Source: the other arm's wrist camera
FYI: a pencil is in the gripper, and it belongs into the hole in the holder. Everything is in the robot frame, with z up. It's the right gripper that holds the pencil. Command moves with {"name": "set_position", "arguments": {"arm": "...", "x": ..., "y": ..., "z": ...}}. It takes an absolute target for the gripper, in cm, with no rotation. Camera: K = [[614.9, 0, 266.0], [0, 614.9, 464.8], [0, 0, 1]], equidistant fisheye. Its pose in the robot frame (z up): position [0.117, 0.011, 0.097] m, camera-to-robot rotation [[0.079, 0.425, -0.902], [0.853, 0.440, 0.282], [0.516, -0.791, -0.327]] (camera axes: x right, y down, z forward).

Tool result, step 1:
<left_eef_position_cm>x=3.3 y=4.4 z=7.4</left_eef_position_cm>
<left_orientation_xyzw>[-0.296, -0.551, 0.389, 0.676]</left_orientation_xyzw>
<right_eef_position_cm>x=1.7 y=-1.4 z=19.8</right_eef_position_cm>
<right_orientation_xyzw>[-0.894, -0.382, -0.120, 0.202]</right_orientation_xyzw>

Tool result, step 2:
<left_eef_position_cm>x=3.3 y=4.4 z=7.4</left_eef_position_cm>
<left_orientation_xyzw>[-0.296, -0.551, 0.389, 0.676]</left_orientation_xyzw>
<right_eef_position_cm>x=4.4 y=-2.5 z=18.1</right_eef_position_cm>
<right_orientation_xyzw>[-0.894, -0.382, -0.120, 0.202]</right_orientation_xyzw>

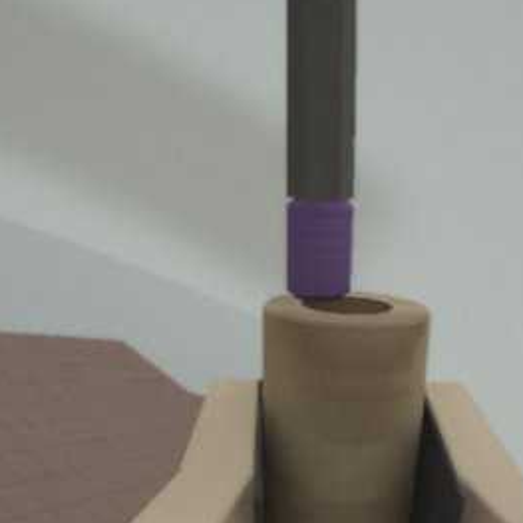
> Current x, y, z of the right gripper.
x=4.4 y=-2.5 z=18.1
